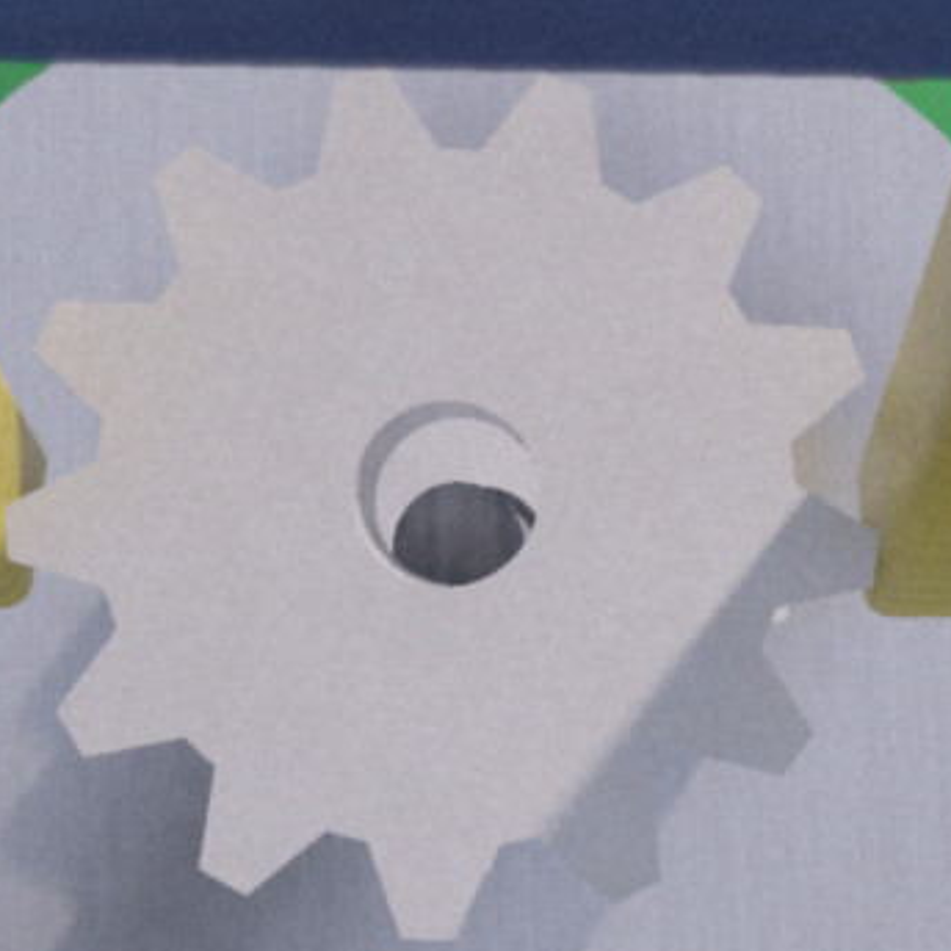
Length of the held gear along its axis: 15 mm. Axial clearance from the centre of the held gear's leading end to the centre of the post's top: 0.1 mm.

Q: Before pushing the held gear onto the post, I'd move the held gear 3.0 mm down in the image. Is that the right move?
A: Yes. It's already straight, so go ahead.

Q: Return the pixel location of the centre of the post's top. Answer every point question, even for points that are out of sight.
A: (458, 547)

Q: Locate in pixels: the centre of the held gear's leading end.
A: (459, 501)

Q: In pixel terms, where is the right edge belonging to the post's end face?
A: (524, 547)

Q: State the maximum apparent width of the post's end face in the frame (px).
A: 133 px

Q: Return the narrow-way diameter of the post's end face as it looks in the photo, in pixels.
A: 130 px

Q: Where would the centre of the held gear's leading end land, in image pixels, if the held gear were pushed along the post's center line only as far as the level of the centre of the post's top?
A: (459, 501)

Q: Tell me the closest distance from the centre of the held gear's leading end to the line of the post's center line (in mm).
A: 3.0 mm

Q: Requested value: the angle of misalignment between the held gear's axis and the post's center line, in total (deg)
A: 0°
